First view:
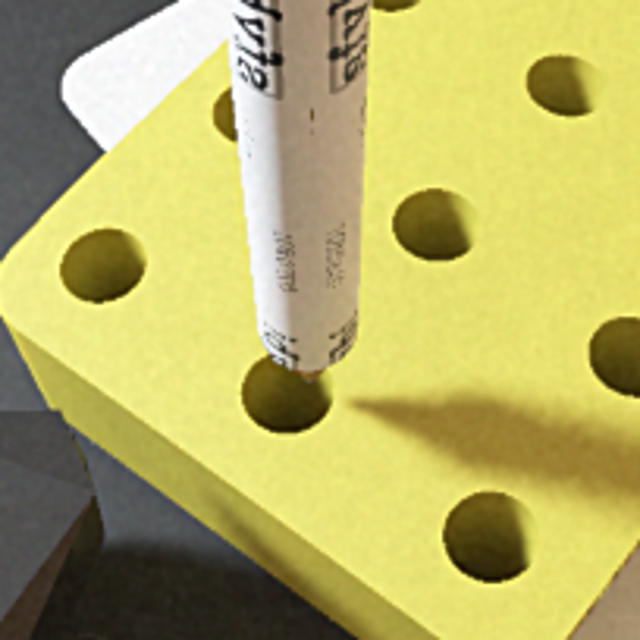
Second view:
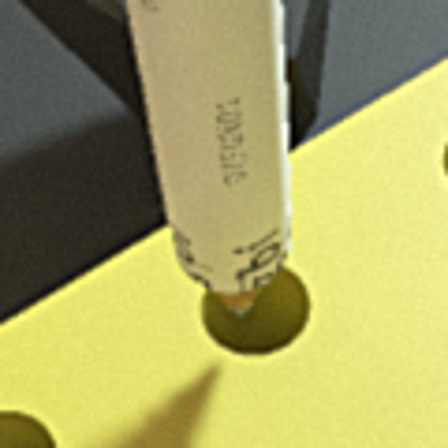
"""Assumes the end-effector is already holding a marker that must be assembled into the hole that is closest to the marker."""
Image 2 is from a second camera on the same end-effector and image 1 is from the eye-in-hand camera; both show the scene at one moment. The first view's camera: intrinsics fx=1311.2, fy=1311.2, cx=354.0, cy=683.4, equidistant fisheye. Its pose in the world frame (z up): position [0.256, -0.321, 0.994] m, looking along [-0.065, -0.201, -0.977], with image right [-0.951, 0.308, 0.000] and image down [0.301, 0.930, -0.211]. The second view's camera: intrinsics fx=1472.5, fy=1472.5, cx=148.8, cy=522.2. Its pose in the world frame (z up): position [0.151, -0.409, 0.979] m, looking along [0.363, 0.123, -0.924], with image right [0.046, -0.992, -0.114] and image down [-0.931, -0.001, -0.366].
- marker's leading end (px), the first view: (310, 378)
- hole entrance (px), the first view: (287, 391)
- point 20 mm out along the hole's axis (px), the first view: (280, 327)
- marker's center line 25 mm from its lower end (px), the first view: (307, 291)
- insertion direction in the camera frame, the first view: [0.00, 0.21, 0.98]
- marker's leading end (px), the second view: (240, 309)
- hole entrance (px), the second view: (255, 307)
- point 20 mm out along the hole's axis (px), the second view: (246, 215)
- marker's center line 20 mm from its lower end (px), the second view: (229, 217)
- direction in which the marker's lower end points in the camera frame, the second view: [0.12, 0.35, 0.93]
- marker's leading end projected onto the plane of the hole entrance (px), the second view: (243, 330)
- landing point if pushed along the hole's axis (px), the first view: (311, 393)

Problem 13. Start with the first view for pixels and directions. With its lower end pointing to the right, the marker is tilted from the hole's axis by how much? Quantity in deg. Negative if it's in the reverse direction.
-0.9

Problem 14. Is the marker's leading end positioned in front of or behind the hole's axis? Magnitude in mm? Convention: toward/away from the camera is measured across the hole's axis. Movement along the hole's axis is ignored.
0.7 mm in front

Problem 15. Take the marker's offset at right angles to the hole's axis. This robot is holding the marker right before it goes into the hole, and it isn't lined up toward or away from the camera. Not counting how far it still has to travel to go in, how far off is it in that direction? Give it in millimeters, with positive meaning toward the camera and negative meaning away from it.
+0.7 mm

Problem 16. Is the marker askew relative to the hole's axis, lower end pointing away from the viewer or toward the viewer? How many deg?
0.2° toward
